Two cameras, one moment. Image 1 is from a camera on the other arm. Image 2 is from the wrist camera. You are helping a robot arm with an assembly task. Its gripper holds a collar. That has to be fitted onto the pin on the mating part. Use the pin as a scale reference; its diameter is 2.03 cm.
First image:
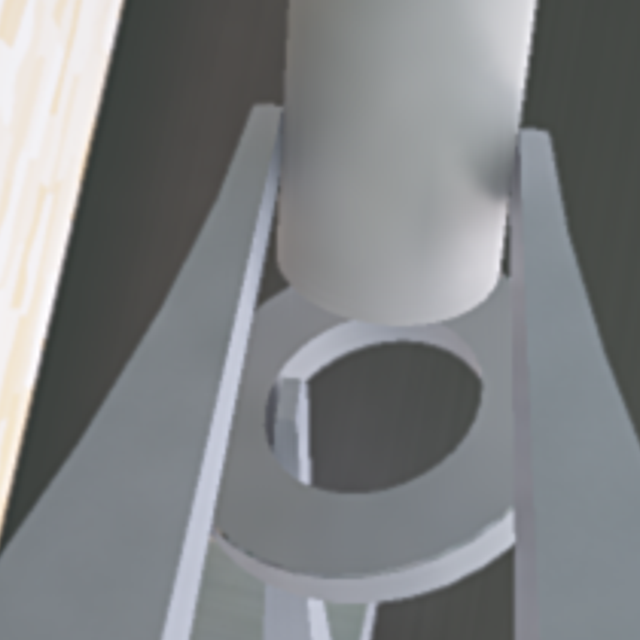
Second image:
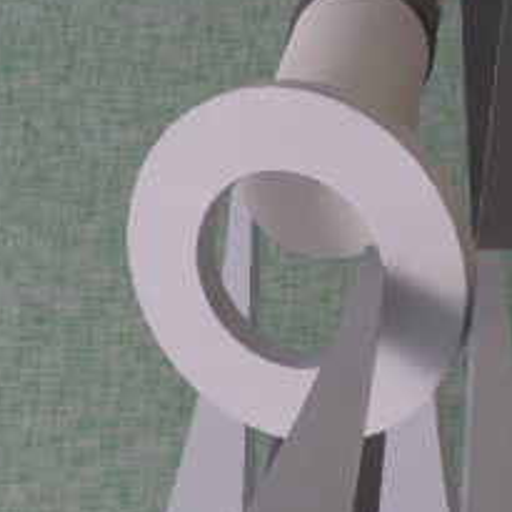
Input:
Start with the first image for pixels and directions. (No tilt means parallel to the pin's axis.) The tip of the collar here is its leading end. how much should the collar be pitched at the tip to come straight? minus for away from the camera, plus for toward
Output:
-11°
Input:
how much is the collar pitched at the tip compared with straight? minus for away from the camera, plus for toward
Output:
+11°
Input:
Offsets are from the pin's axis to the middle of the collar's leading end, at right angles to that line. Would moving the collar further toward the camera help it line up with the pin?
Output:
Yes
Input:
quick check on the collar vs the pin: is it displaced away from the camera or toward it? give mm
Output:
away from the camera, 1.5 mm
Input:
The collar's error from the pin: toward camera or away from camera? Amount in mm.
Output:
Away from camera, 1.5 mm.
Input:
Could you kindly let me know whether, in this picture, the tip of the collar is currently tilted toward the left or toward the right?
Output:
The tip is tilted toward the left.
